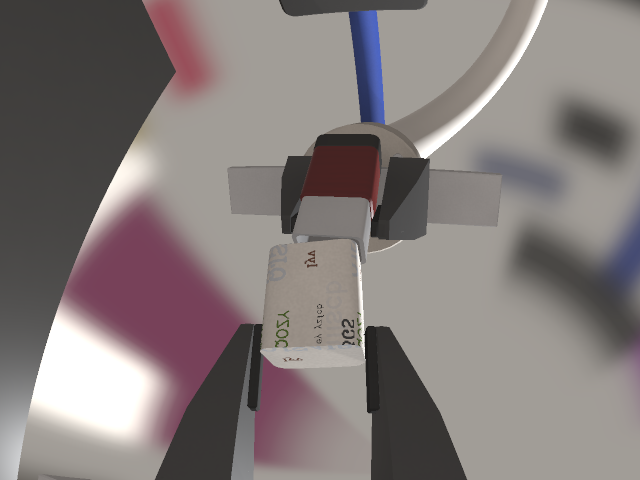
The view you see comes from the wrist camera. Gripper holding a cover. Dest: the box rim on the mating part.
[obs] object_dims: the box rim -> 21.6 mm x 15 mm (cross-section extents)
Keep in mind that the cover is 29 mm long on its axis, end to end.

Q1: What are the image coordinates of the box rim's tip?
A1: [329, 249]

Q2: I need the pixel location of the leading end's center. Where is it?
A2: [316, 258]

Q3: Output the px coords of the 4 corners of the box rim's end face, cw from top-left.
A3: [290, 233], [363, 237], [366, 264], [300, 259]

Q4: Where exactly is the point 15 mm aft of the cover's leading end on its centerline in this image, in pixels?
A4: [315, 306]

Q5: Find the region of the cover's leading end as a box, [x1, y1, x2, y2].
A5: [266, 236, 361, 277]

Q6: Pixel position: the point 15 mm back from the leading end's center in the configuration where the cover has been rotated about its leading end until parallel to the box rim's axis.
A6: [305, 306]

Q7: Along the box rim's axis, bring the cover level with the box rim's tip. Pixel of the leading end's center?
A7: [320, 240]

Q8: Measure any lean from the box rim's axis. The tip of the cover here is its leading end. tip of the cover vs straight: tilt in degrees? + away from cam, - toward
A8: +3.5°

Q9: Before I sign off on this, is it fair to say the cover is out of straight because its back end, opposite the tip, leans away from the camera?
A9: No

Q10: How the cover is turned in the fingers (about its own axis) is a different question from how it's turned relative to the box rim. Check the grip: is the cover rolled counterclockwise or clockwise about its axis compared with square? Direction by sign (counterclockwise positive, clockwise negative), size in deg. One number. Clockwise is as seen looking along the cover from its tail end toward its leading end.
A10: +11.4

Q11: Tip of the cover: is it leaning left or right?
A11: Left.

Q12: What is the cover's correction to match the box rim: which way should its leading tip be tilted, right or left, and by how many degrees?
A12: Right, 9.9 degrees

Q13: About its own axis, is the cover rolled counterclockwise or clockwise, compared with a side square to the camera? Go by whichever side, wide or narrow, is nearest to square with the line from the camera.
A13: Counterclockwise

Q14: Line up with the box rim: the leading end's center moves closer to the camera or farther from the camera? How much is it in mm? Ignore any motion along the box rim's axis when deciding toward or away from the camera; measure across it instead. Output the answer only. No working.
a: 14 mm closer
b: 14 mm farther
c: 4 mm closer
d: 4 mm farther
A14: d

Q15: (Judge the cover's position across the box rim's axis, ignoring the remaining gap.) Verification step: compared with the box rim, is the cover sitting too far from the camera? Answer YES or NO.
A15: NO
